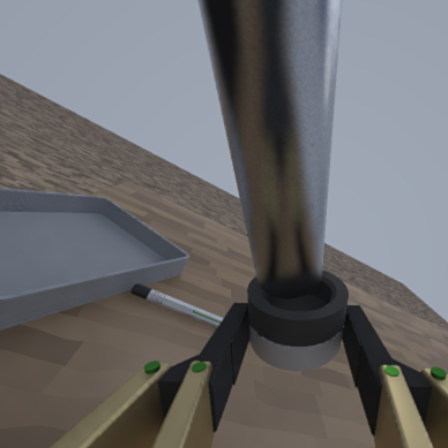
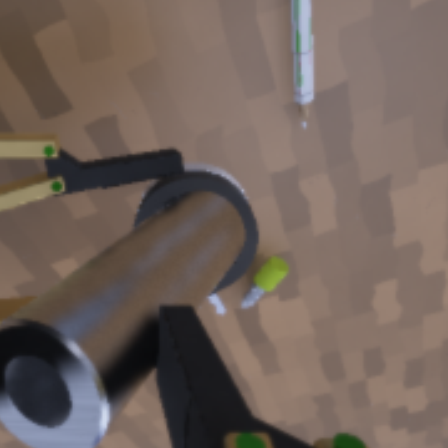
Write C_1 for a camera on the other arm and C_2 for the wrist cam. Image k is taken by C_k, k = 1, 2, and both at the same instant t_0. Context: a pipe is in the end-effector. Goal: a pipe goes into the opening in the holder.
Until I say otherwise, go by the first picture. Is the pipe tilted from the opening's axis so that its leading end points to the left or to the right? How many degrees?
Right, 3°

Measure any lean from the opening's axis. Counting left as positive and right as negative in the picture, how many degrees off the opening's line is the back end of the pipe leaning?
3°
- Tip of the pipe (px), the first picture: [289, 272]

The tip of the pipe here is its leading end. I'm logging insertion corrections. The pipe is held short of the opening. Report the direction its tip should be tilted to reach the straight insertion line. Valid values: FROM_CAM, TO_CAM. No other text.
TO_CAM

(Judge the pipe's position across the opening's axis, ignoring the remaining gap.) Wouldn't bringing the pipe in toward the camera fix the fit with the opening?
Yes
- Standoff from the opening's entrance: 6.9 mm

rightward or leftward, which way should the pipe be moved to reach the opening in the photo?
rightward

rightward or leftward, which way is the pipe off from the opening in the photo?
leftward
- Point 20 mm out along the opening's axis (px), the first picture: [299, 252]
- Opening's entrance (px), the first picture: [298, 287]
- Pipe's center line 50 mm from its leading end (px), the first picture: [283, 180]
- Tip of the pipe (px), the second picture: [202, 231]
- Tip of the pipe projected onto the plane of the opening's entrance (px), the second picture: [201, 226]
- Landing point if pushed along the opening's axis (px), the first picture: [289, 283]
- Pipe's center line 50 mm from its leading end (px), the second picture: [154, 278]
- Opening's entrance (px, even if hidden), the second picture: [194, 238]
